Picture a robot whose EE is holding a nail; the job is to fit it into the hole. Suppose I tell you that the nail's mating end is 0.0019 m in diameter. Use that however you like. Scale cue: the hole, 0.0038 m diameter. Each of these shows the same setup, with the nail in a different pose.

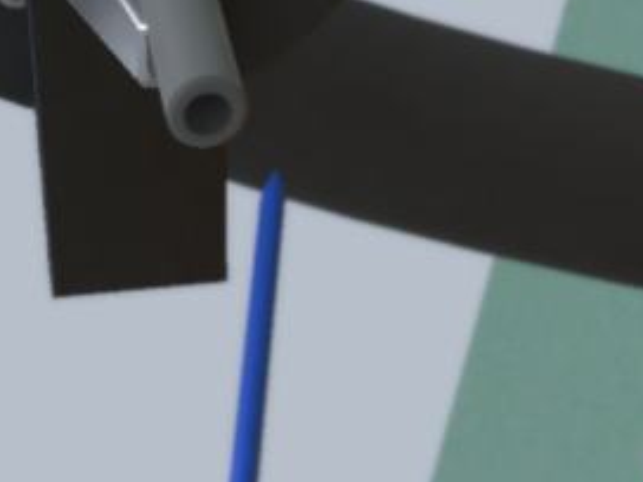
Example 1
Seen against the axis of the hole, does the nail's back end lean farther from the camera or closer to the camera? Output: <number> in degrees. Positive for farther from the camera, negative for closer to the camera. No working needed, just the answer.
2
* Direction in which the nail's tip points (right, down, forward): [0.11, -0.82, 0.56]

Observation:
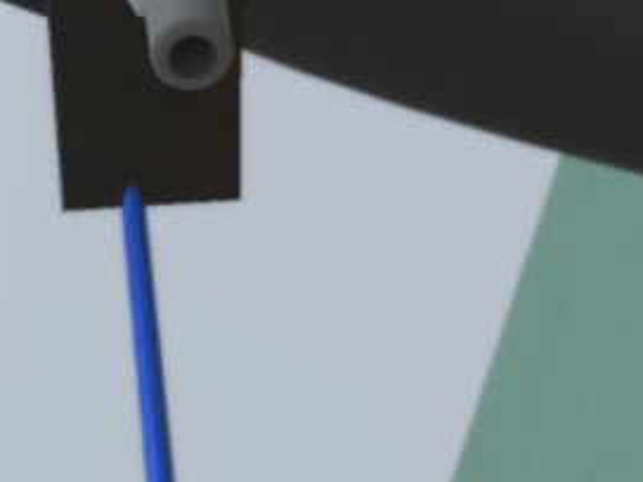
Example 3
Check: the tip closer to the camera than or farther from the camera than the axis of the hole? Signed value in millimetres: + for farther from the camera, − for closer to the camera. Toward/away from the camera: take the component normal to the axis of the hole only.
4
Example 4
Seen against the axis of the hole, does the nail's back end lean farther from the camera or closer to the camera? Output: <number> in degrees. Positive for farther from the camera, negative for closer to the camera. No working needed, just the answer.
0
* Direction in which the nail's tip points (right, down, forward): [-0.07, -0.81, 0.58]

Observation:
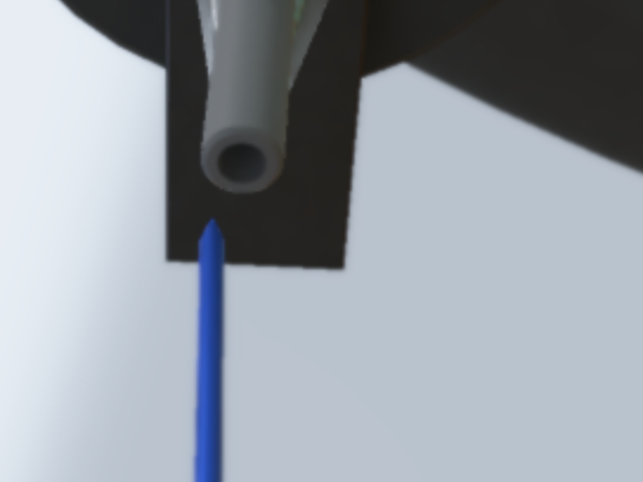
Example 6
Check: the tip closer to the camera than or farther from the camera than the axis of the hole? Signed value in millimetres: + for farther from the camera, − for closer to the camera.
3
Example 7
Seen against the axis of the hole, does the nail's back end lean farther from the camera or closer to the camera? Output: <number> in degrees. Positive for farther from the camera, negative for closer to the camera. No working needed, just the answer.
-4
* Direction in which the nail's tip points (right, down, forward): [0.04, -0.77, 0.63]

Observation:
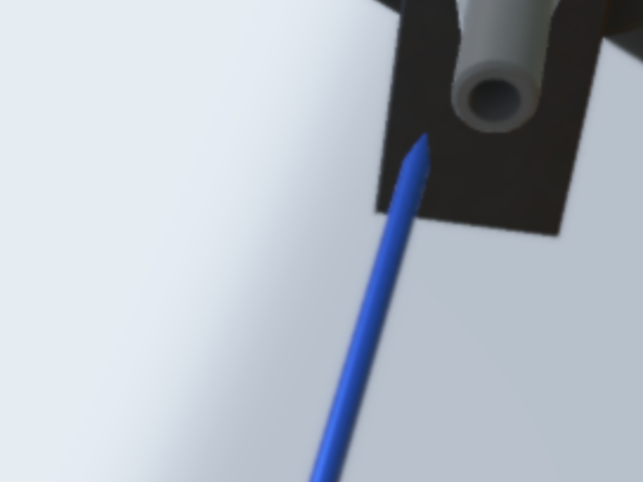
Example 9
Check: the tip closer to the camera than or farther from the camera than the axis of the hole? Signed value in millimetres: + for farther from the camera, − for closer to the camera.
-1
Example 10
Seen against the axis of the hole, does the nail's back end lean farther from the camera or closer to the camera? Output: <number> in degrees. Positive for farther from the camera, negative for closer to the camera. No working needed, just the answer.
6
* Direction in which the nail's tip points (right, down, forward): [0.28, -0.84, 0.45]

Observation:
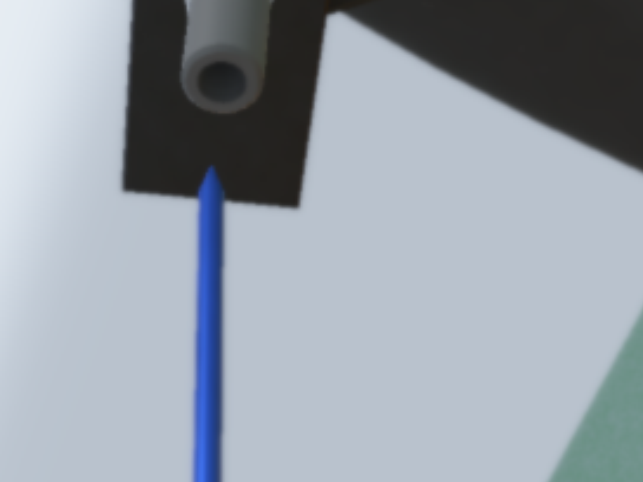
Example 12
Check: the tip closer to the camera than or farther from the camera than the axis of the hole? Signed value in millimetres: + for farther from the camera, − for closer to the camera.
2
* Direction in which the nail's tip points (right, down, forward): [0.03, -0.83, 0.56]

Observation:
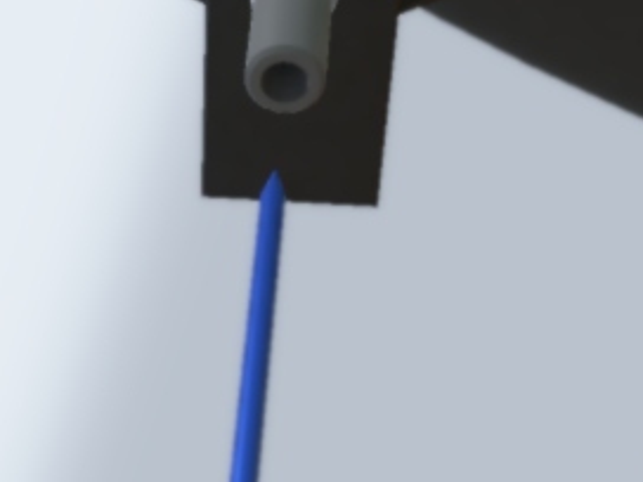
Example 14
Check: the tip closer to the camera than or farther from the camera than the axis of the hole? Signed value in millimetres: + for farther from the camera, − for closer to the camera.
0
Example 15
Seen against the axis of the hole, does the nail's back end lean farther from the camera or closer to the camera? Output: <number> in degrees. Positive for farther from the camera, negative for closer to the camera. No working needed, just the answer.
0
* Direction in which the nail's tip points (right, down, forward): [0.11, -0.82, 0.56]
